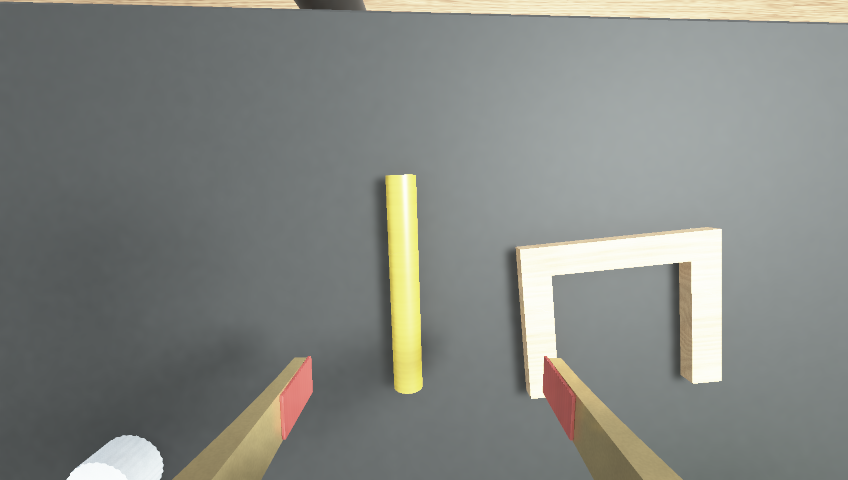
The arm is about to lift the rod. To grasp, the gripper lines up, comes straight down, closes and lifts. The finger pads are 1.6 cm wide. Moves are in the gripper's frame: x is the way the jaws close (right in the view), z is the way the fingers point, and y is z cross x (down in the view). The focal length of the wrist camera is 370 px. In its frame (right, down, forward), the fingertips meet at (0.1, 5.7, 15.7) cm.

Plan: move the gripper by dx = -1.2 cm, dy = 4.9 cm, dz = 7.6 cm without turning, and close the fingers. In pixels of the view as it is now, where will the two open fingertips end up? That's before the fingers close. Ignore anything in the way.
(333, 387) and (484, 387)

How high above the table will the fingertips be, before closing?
0.5 cm

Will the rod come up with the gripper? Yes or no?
Yes
